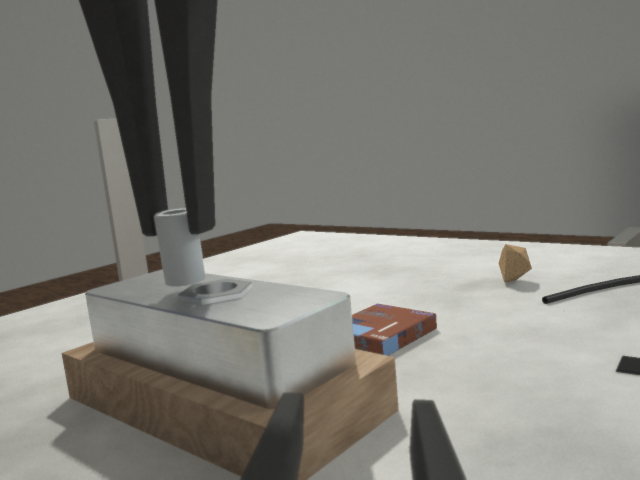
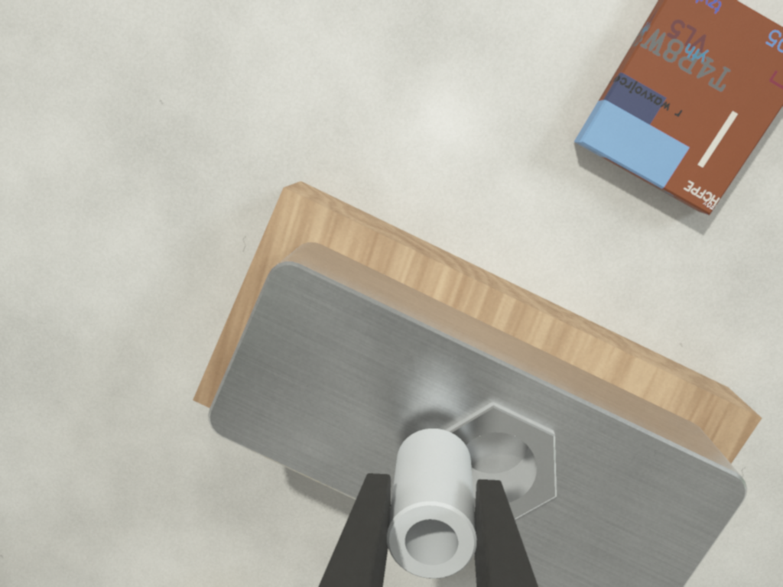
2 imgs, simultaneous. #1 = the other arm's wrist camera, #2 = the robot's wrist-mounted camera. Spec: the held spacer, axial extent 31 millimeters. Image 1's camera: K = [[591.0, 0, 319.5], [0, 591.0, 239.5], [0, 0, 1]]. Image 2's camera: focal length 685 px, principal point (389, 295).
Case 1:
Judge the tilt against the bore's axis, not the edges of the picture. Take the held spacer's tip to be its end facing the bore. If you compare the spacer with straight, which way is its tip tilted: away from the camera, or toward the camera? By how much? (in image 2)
Toward the camera, 2.5 degrees
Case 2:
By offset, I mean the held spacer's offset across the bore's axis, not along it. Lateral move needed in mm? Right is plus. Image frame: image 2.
15 mm
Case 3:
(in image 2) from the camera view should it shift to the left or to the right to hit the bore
to the right
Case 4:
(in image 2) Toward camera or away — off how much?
4 mm toward the camera.
